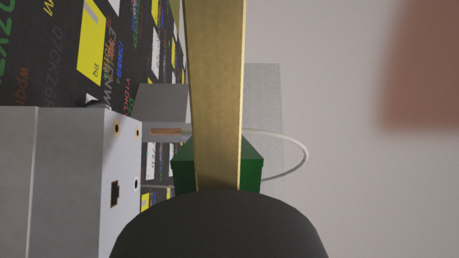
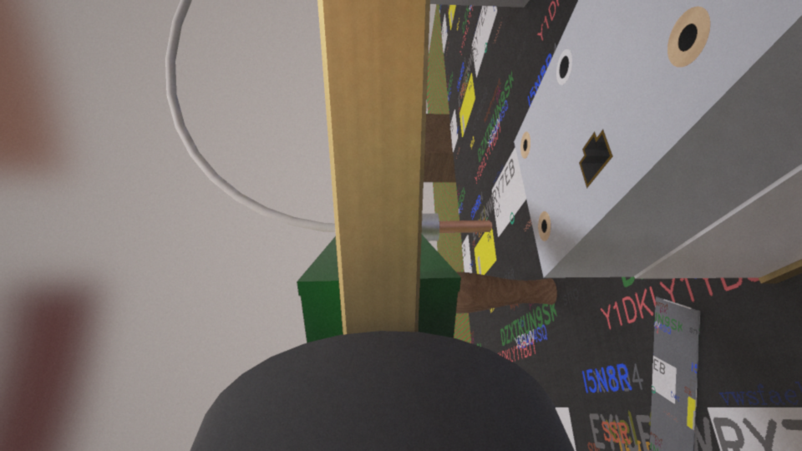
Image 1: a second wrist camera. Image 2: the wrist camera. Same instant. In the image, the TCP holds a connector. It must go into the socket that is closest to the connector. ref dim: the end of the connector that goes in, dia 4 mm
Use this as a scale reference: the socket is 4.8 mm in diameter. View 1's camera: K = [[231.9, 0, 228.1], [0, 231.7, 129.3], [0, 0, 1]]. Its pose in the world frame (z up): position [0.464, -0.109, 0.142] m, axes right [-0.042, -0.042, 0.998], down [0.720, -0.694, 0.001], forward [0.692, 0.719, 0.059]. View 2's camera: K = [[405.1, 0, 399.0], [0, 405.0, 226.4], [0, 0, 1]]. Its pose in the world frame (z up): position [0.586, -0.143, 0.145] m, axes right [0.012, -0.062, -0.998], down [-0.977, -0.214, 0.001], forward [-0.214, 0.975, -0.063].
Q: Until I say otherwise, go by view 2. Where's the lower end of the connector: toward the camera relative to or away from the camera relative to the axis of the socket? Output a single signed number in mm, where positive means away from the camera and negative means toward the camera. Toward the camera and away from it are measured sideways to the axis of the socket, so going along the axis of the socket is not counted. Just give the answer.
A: -2.3
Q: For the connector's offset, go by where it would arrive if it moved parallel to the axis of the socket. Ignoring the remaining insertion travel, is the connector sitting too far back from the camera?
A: No.
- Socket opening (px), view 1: [116, 128]
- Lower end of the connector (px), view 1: [150, 131]
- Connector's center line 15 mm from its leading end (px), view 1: [177, 131]
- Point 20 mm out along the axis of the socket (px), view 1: [152, 128]
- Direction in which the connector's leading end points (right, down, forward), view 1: [-1.00, 0.02, -0.05]
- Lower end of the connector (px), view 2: [490, 226]
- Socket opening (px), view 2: [544, 226]
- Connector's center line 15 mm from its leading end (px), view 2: [446, 226]
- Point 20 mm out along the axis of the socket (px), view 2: [486, 226]
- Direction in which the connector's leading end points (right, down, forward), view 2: [1.00, -0.02, 0.05]
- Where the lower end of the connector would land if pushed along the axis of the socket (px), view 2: [547, 226]
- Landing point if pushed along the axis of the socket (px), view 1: [115, 131]
